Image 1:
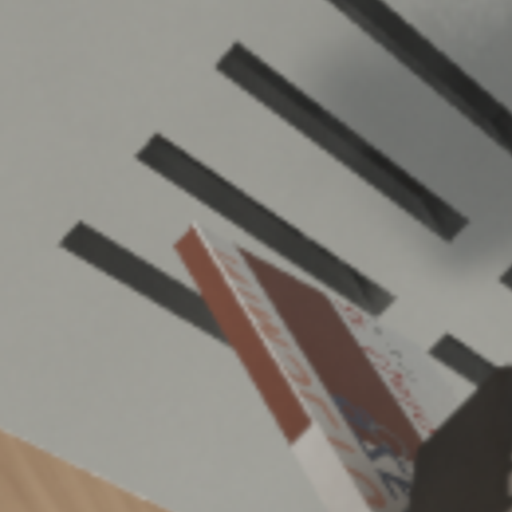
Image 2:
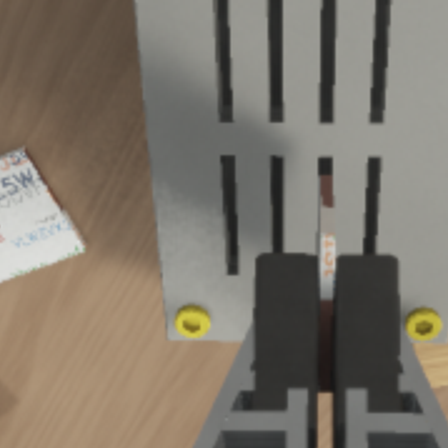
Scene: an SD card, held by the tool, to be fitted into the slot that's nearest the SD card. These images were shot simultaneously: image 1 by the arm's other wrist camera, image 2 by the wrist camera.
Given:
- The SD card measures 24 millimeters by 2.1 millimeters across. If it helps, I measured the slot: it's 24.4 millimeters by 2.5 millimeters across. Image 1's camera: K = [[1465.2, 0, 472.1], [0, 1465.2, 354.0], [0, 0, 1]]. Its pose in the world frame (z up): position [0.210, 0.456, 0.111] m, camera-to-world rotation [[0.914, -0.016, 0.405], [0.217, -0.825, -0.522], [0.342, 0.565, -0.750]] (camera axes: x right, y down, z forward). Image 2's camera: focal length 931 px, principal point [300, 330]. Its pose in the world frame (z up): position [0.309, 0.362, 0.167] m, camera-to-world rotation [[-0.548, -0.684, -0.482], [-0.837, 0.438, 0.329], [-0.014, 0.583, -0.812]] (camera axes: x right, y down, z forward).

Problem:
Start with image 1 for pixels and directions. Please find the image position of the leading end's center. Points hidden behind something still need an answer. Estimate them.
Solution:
[306, 298]
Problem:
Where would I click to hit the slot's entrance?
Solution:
[274, 232]
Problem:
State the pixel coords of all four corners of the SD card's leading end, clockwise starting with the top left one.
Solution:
[193, 220], [418, 343], [399, 362], [172, 244]
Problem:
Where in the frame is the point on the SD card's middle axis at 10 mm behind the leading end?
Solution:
[368, 393]
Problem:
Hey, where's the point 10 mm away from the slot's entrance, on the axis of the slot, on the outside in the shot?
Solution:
[309, 306]
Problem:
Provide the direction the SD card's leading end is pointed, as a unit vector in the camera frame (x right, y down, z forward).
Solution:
[-0.47, -0.64, 0.61]
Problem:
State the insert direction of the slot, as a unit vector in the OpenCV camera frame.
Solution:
[-0.34, -0.57, 0.75]
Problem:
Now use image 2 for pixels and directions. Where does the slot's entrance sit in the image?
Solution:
[324, 219]
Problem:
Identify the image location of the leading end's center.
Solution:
[324, 244]
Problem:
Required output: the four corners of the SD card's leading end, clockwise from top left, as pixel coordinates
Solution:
[319, 175], [332, 175], [329, 309], [317, 309]
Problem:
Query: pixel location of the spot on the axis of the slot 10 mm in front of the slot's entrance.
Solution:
[324, 247]
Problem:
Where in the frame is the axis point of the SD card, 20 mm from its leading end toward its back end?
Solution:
[325, 286]
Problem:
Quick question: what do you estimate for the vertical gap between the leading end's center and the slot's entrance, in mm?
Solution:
8.9
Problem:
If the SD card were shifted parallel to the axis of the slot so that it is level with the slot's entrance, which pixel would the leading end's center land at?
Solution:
[324, 218]
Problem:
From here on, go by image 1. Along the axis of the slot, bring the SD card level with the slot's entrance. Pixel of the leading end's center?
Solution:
[274, 233]
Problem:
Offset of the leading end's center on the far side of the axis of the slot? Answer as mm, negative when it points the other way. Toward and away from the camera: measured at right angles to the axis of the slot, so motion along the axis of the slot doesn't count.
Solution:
0.0
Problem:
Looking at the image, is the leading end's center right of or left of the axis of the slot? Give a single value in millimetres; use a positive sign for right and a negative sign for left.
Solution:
0.0
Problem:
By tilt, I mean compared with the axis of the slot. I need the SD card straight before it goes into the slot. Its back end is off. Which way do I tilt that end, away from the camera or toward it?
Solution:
Toward the camera.
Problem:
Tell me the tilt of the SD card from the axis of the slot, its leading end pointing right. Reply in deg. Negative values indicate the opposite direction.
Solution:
-6
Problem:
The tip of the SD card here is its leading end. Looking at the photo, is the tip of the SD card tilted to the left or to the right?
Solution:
To the left.
